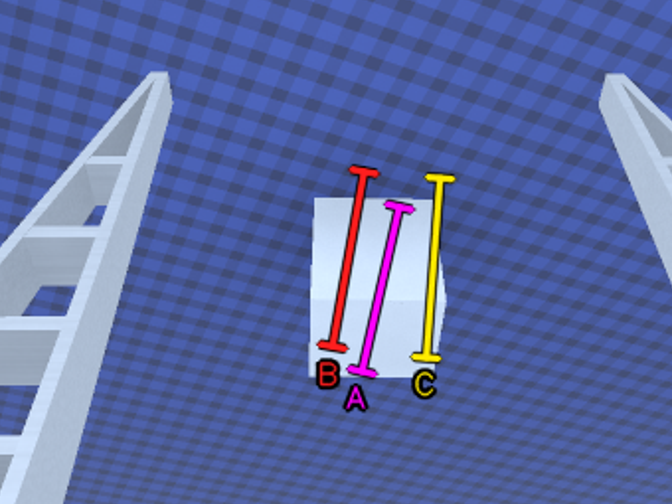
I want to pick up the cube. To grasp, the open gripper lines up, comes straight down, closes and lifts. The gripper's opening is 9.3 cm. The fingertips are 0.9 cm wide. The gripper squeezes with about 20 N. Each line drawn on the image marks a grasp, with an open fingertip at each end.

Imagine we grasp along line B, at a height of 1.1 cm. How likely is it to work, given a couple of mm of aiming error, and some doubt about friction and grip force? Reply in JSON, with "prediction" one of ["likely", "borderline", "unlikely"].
{"prediction": "likely"}
